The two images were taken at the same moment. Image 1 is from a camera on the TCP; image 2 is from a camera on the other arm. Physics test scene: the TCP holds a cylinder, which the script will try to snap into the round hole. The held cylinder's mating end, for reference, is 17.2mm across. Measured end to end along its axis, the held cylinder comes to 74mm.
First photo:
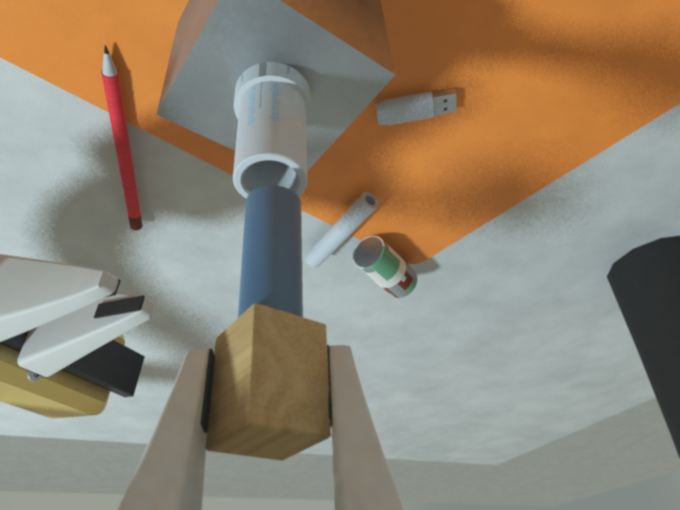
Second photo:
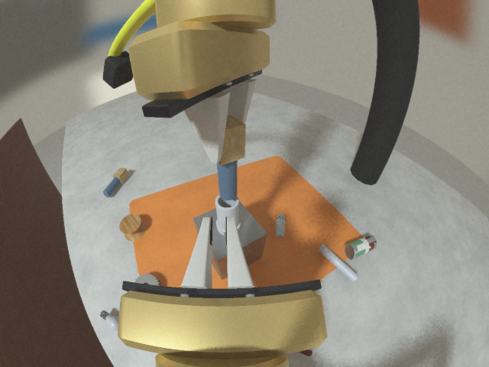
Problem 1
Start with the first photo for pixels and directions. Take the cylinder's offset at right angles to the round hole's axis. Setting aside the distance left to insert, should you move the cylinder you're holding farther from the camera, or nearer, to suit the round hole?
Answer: Nearer
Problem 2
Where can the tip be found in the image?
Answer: [273, 200]
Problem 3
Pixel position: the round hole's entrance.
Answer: [270, 181]
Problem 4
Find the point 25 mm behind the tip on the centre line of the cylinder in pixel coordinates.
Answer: [272, 266]
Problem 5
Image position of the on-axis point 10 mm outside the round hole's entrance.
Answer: [269, 205]
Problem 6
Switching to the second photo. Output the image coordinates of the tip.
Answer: [228, 195]
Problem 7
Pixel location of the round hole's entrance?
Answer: [227, 200]
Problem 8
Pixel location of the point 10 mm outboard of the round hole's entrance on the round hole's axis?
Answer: [226, 193]
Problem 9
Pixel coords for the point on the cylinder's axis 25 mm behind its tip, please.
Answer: [227, 174]
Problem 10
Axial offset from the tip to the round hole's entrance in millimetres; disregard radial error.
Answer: 7.0 mm
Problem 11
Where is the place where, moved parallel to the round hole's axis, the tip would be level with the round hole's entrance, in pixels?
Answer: [228, 199]
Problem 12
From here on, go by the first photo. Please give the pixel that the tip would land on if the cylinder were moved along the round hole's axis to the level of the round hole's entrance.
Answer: [274, 184]
